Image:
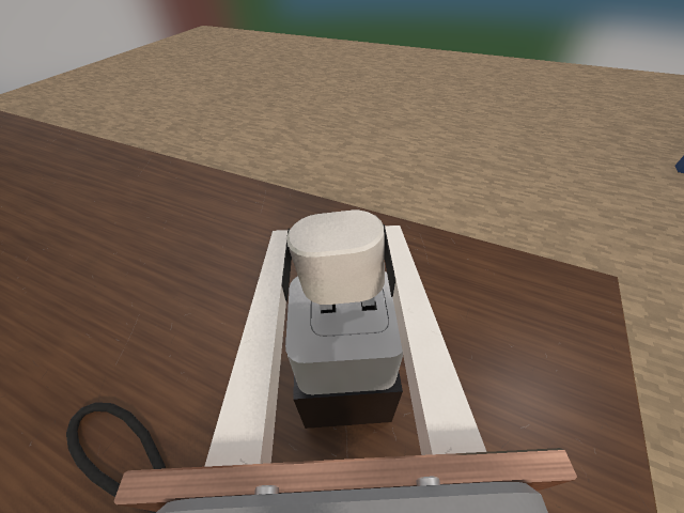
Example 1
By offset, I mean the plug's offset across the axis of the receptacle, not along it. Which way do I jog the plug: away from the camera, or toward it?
away
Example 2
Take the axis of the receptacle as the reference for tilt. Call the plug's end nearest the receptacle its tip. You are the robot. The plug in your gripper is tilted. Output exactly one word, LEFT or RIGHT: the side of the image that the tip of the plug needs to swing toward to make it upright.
LEFT
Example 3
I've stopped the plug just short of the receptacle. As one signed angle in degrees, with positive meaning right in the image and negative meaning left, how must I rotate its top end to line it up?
5°
